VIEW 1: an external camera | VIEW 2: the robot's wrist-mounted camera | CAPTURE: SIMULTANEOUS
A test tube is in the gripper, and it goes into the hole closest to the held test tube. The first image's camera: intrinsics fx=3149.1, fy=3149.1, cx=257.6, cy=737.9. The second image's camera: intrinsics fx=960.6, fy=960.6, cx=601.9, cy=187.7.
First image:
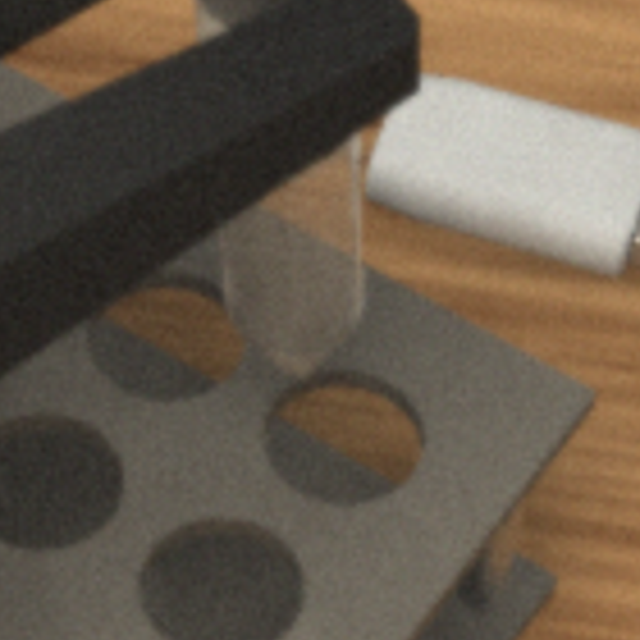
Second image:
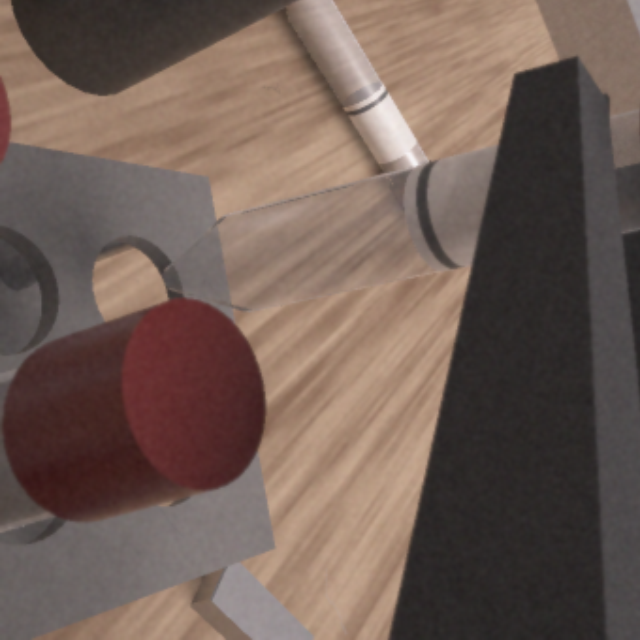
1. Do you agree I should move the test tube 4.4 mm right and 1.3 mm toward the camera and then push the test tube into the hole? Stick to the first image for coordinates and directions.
No. Swing the test tube's back end 3.9 degrees right and 4.2 degrees away from the camera, pivoting on its tip. Then make that move, and slide it straight in.

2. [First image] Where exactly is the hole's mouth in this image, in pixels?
(343, 436)

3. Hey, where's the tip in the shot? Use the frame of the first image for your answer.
(299, 362)

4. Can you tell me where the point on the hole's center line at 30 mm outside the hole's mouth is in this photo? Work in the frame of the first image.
(361, 227)

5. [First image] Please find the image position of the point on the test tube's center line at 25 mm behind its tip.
(287, 197)

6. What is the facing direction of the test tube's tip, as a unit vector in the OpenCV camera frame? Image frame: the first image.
[0.05, 0.42, 0.91]

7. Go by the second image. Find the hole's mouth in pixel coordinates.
(140, 291)

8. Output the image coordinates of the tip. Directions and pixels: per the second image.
(172, 278)

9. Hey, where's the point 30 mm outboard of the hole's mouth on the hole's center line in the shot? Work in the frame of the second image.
(342, 220)

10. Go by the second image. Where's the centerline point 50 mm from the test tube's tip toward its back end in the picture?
(560, 188)

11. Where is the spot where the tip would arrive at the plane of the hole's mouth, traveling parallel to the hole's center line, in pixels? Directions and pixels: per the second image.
(113, 299)

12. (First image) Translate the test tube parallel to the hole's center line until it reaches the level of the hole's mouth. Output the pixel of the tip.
(295, 421)
